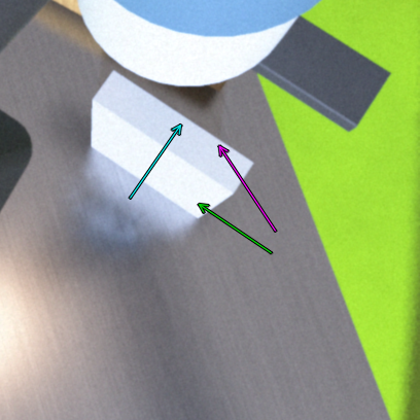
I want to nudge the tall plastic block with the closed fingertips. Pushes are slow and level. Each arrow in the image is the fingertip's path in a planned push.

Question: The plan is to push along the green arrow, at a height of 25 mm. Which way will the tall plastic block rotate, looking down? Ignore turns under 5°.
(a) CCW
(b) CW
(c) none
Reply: c
